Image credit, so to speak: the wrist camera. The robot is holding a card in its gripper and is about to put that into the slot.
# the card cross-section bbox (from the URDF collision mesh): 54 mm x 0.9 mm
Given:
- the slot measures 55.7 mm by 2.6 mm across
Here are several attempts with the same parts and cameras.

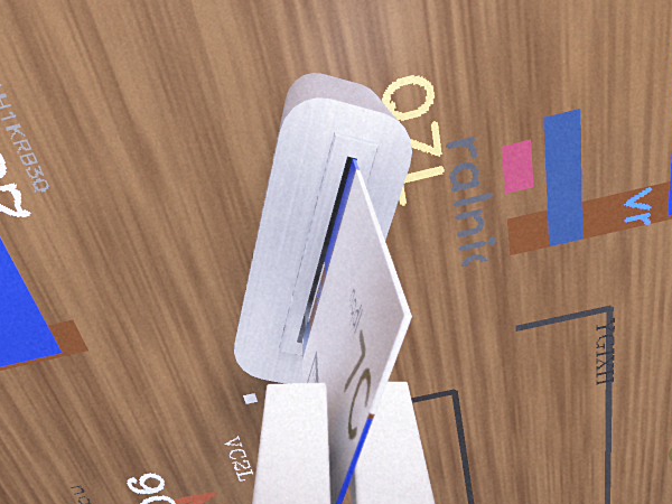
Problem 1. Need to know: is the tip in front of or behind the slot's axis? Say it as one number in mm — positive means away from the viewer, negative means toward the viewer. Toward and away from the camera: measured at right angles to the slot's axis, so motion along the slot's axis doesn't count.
-0.4
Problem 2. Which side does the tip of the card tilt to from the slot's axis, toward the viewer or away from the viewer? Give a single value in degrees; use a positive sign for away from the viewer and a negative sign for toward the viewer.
0
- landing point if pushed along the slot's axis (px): (327, 256)
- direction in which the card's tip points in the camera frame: [-0.03, -0.49, 0.87]
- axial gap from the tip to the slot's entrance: 0.1 mm

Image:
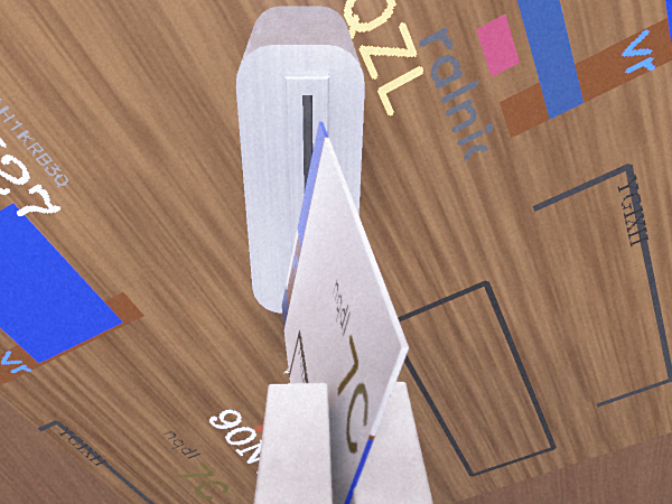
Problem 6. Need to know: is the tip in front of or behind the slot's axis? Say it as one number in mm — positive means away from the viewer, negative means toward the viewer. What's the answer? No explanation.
-1.1
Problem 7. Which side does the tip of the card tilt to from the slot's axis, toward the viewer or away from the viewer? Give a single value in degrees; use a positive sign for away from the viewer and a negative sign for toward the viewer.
0
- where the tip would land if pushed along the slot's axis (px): (300, 190)
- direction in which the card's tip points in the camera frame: [-0.12, -0.61, 0.78]
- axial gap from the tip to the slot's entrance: 21.3 mm

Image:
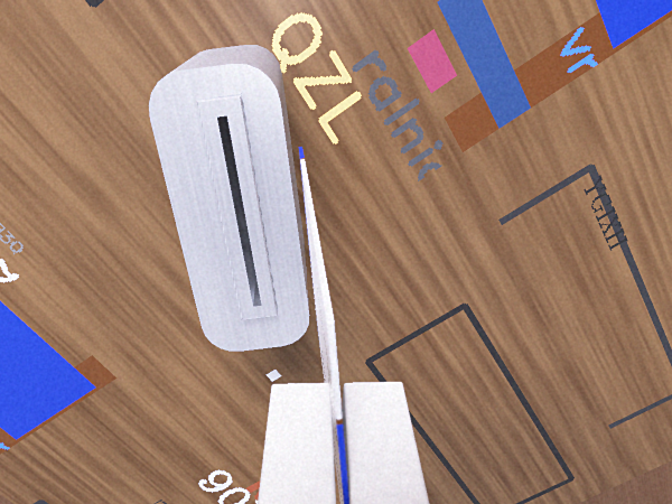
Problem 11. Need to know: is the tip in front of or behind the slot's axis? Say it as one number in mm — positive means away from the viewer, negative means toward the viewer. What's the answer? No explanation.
2.8
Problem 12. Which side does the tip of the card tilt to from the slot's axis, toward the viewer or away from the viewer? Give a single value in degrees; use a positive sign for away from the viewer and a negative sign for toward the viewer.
-1
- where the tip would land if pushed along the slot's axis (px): (309, 233)
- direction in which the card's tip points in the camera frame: [-0.07, -0.52, 0.85]
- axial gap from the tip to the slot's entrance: 11.2 mm

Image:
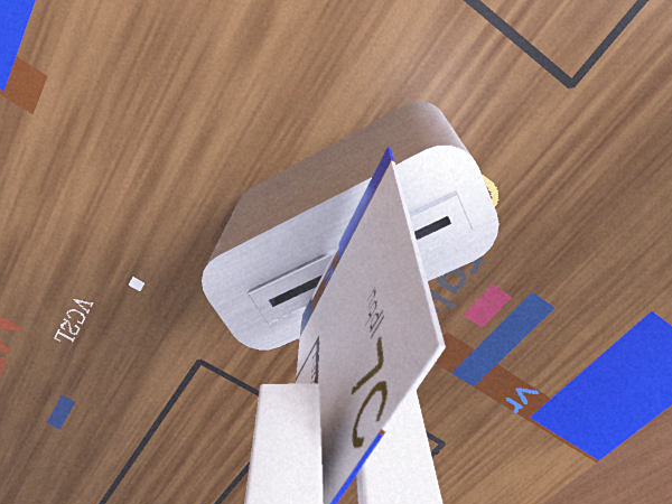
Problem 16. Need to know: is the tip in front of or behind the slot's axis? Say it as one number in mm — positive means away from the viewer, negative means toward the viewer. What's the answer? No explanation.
-7.9
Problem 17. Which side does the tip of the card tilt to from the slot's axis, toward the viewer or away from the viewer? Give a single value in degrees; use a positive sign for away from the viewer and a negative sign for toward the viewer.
-2
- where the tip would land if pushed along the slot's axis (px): (342, 237)
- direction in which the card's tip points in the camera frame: [0.02, -0.56, 0.83]
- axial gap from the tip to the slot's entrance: 1.5 mm

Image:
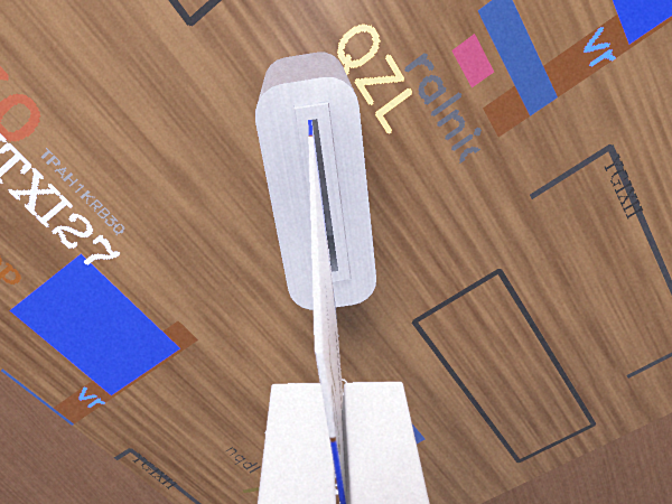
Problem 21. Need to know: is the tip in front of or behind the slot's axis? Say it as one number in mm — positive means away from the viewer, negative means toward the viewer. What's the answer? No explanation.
-13.0
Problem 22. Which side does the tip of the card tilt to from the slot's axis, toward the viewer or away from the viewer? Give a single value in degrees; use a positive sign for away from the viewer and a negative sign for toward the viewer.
-5
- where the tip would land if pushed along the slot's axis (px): (317, 164)
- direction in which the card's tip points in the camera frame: [-0.03, -0.62, 0.79]
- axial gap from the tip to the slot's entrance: 52.2 mm

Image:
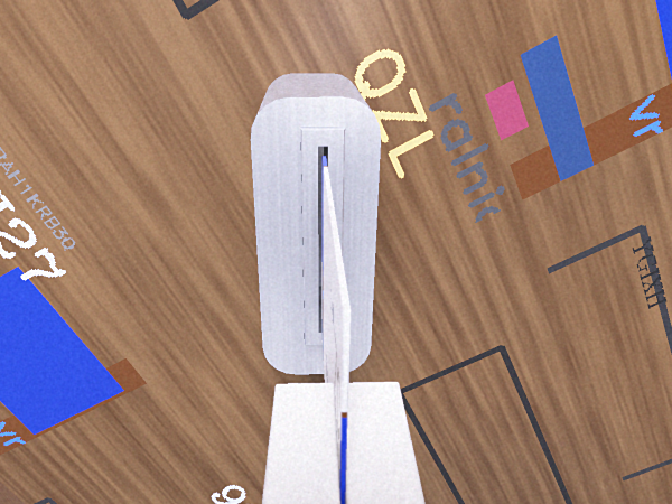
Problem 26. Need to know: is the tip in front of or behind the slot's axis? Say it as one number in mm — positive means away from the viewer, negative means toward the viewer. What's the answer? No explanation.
0.0
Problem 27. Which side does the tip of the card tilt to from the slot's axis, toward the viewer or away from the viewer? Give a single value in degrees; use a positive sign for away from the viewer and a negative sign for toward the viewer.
0
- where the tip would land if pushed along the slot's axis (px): (323, 247)
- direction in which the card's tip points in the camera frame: [-0.03, -0.49, 0.87]
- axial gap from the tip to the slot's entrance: 7.1 mm

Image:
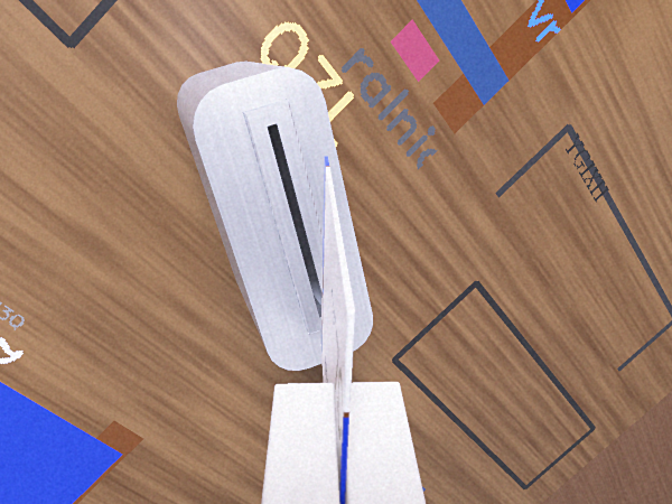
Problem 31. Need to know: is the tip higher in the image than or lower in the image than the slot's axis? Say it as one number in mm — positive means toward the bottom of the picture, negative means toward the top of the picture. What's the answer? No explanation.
7.1
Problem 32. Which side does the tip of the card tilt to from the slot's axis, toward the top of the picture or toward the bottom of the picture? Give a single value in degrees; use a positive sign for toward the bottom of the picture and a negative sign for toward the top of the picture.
-3
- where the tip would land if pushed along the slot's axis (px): (319, 251)
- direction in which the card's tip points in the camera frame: [-0.03, -0.49, 0.87]
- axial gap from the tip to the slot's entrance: 4.1 mm

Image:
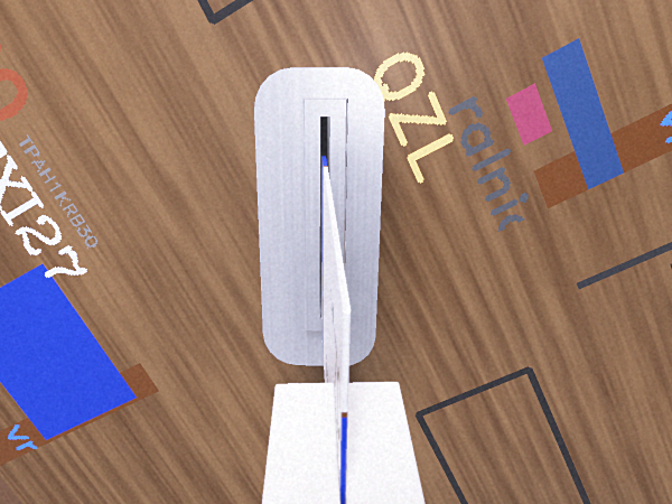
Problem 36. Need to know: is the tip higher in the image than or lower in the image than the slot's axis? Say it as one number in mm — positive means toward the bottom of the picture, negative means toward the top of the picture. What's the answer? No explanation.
7.9
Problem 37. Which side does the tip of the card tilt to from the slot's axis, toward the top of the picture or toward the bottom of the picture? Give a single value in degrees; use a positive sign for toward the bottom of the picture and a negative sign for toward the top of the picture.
-7
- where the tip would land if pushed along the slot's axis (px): (325, 251)
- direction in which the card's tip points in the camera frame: [-0.03, -0.49, 0.87]
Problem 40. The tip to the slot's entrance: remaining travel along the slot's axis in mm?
Can't tell exactly when looking along the axis: roughly 1 to 18 mm. A look from the side would settle it.
